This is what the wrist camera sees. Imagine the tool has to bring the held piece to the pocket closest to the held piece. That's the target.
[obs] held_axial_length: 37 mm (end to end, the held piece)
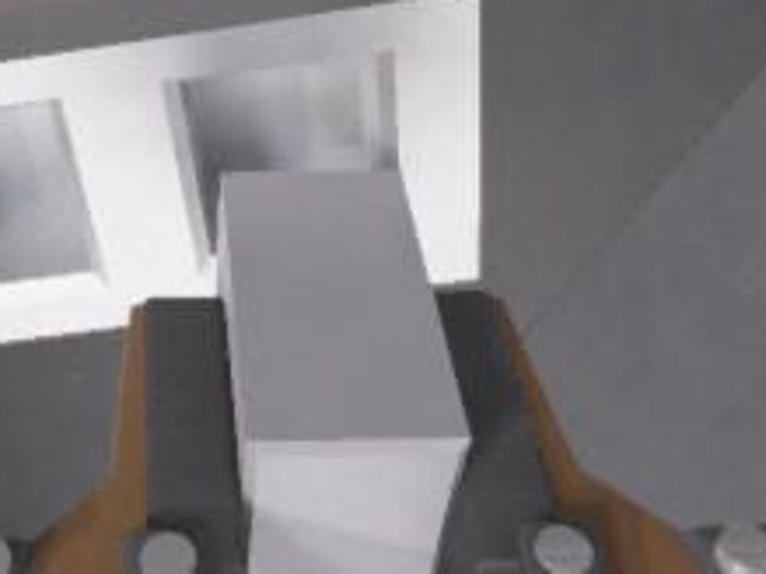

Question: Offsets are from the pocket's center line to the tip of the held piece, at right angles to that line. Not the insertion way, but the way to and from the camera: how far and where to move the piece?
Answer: 4.5 mm closer to the camera

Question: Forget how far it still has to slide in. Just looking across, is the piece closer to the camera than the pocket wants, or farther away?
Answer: farther away

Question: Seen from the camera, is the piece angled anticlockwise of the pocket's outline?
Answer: No
